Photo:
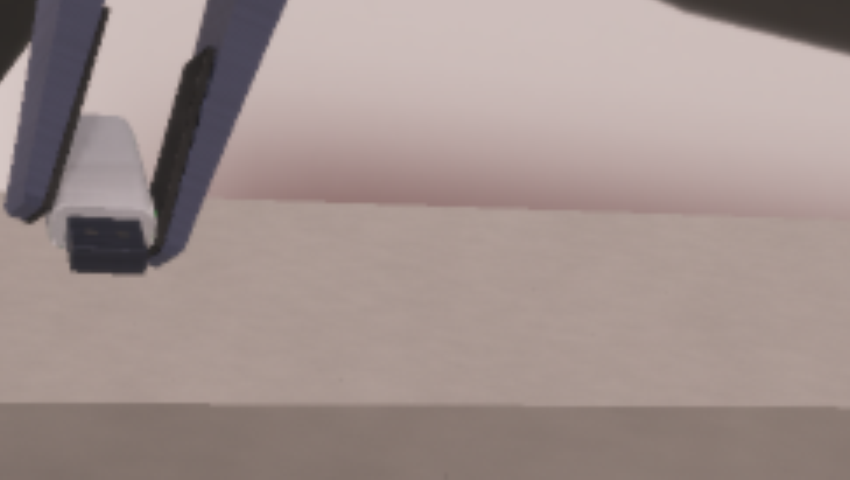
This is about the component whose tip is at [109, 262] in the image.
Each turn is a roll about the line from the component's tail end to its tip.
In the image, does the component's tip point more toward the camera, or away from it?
Toward
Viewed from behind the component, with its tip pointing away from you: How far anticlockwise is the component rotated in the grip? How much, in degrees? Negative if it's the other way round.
-17
